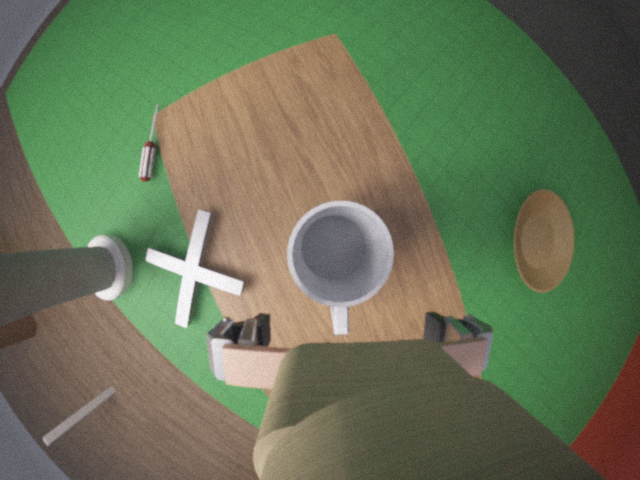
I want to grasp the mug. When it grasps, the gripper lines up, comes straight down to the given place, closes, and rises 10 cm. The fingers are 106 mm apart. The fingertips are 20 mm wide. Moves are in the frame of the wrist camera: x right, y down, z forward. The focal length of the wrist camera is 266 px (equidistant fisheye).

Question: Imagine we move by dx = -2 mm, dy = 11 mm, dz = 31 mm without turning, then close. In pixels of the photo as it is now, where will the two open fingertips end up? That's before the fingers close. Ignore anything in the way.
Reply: (275, 327) and (406, 326)

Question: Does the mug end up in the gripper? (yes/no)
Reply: no

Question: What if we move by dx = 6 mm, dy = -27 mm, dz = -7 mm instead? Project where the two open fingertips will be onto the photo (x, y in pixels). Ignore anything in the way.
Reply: (277, 289) and (438, 288)

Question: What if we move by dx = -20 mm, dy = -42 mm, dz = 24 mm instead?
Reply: (249, 262) and (390, 264)

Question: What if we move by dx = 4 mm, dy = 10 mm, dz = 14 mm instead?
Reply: (280, 334) and (421, 331)

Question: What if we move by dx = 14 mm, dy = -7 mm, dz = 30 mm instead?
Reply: (295, 306) and (426, 304)

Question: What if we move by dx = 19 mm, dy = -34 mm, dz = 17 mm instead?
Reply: (300, 274) and (440, 273)

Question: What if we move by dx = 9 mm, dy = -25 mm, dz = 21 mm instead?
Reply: (287, 285) and (426, 285)

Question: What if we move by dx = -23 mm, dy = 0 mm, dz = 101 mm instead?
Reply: (266, 295) and (367, 297)
